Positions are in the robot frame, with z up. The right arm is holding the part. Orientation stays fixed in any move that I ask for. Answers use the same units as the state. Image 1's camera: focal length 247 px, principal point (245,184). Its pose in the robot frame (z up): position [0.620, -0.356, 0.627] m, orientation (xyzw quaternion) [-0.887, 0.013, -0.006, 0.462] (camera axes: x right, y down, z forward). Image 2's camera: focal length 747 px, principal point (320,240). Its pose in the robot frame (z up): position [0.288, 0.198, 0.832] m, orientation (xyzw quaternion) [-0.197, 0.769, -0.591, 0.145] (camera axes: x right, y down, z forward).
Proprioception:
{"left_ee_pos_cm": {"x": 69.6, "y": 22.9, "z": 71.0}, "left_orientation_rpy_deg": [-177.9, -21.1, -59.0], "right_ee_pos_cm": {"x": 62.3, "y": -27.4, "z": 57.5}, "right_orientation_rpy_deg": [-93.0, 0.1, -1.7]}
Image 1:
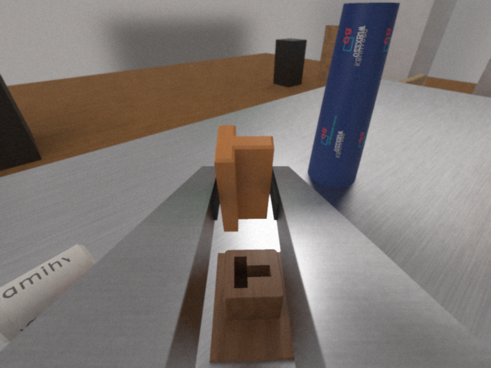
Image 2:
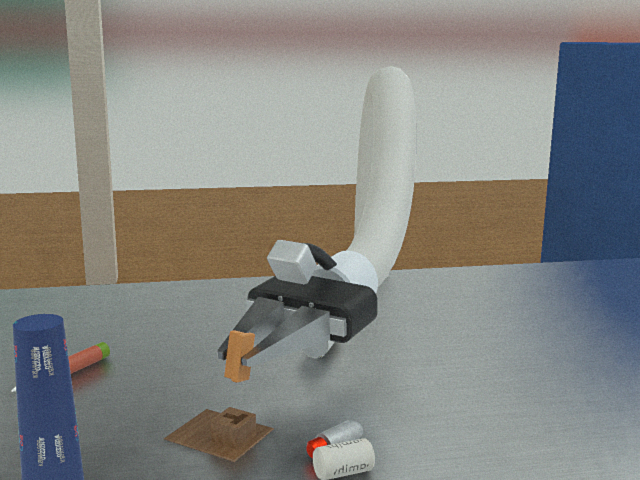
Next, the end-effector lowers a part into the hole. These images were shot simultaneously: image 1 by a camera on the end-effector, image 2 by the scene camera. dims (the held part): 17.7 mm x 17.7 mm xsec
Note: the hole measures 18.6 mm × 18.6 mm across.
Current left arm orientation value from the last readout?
[-177.9, -21.1, -59.0]
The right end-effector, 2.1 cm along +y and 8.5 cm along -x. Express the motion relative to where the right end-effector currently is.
{"x": -8.5, "y": 2.1, "z": 0.0}
